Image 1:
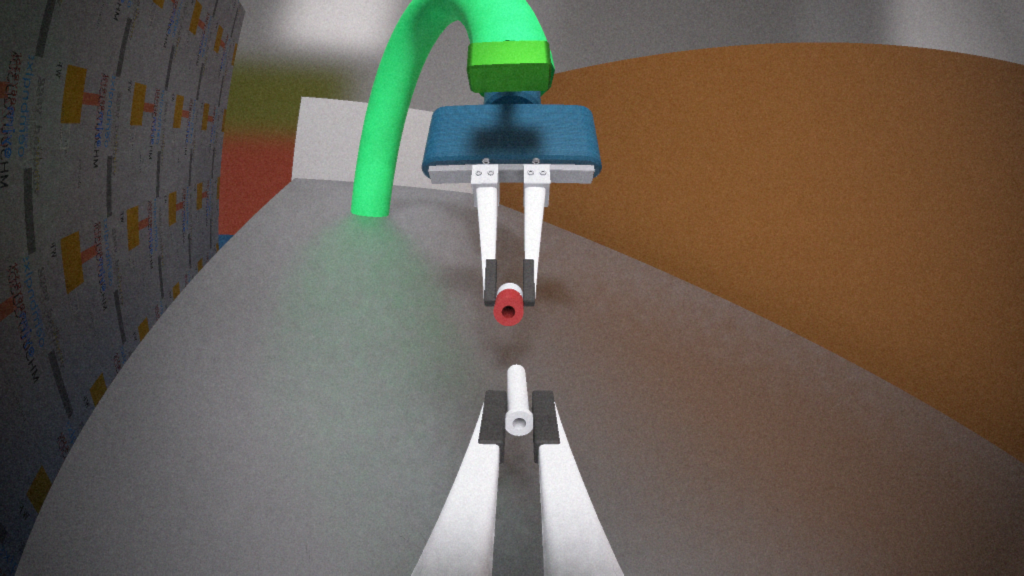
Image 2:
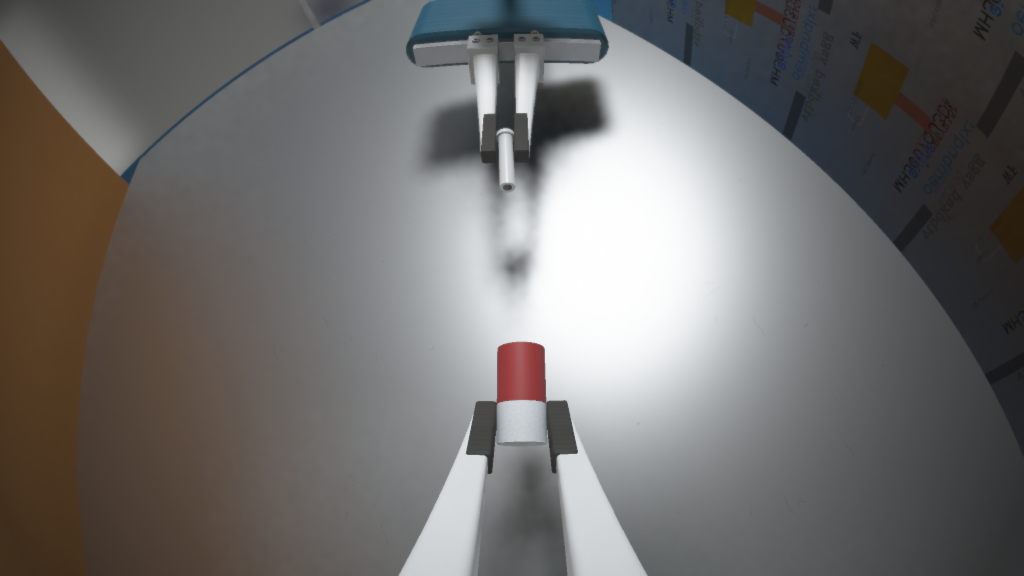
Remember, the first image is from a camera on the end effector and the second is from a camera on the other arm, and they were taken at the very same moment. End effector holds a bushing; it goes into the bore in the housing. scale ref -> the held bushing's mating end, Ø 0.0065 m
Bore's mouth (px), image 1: (508, 312)
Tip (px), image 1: (516, 372)
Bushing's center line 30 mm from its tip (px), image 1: (518, 418)
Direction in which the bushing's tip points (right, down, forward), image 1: [-0.02, -0.26, 0.97]
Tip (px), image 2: (507, 187)
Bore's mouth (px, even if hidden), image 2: (521, 349)
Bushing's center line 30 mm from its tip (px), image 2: (505, 139)
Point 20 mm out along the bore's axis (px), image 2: (520, 295)
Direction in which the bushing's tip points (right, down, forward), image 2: [0.04, 0.89, -0.46]
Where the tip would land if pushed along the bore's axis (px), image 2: (506, 349)
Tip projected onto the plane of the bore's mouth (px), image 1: (517, 312)

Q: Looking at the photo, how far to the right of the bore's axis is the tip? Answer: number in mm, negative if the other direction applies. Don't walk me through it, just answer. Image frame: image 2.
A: -4.7

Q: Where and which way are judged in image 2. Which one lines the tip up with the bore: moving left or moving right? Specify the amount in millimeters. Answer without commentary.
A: Right, 4.7 mm

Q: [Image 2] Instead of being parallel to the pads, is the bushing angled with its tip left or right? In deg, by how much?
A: Right, 2°
